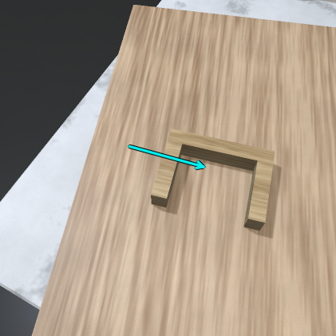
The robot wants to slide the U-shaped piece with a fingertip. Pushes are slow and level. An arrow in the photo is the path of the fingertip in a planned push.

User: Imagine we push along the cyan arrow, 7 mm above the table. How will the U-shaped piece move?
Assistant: It slides along with almost no turn.

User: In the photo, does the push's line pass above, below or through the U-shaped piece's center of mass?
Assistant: Through it

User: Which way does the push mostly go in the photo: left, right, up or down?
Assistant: right

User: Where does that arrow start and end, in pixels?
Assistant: From [129, 146] to [203, 166]
